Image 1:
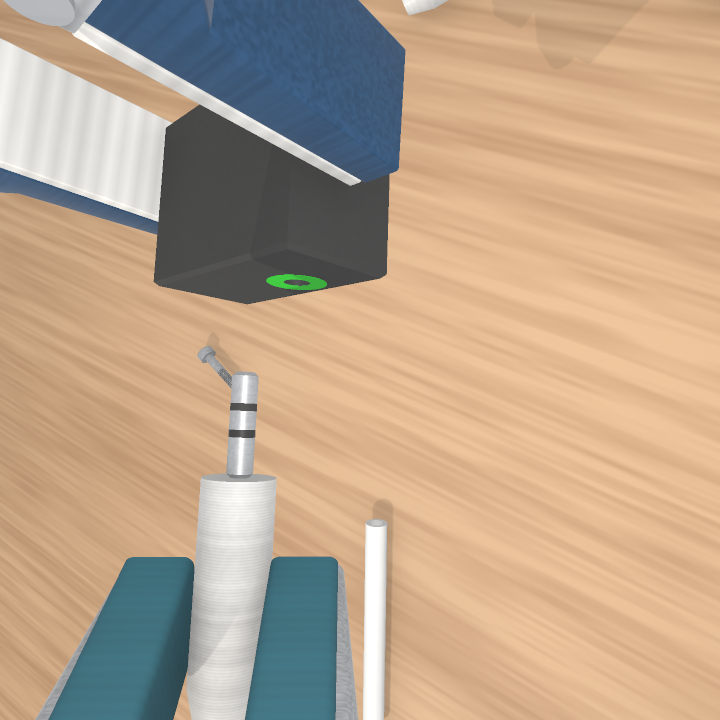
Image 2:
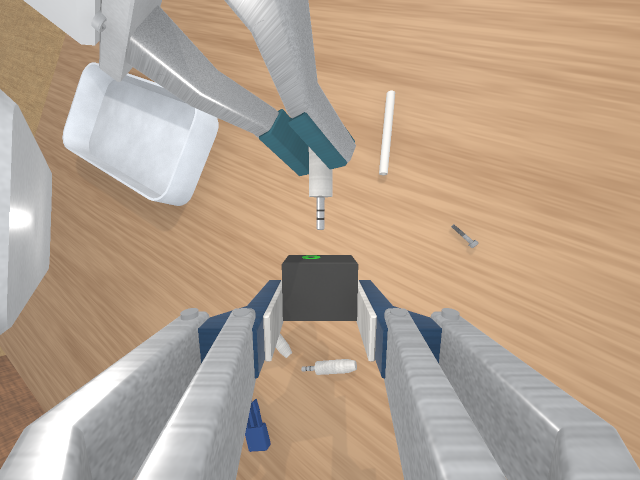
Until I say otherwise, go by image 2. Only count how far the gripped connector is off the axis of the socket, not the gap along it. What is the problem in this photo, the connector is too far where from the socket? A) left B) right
B

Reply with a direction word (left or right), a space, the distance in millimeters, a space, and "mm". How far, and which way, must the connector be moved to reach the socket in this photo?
left 4.1 mm

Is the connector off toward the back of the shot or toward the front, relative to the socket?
Toward the front
